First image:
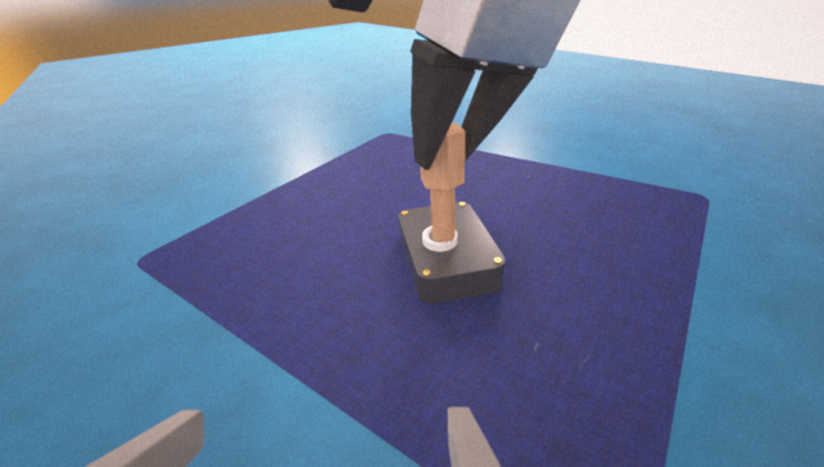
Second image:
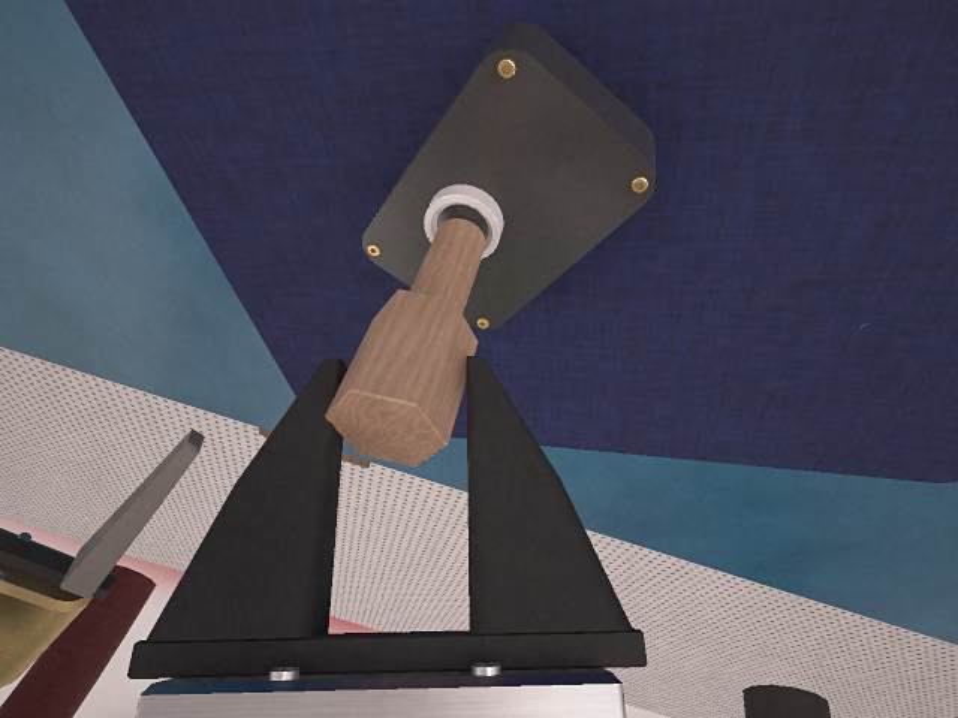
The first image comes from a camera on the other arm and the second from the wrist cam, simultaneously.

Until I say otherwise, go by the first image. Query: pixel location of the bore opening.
[439, 233]
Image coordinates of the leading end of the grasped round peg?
[443, 235]
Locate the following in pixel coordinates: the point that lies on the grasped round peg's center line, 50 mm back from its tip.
[441, 163]
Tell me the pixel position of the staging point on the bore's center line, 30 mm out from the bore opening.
[439, 193]
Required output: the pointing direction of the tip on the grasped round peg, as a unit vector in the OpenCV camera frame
[0.07, 0.83, 0.55]
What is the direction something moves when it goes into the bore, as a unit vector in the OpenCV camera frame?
[0.06, 0.83, 0.56]
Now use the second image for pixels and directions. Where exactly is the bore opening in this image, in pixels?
[461, 230]
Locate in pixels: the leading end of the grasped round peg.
[460, 240]
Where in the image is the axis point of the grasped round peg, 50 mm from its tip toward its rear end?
[413, 361]
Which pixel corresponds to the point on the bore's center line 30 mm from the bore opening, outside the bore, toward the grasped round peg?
[434, 297]
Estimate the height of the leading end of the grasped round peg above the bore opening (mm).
0.3 mm
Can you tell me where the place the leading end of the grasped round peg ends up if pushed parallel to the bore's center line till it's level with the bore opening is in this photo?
[461, 240]
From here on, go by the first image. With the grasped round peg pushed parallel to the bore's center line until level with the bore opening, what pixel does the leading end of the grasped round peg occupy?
[443, 235]
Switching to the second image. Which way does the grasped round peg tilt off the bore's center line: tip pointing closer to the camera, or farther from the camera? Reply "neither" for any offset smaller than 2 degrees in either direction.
neither
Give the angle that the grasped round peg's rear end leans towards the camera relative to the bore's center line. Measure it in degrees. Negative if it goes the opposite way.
1
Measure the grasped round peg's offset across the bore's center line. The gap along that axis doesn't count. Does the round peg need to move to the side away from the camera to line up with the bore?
No
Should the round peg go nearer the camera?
Yes
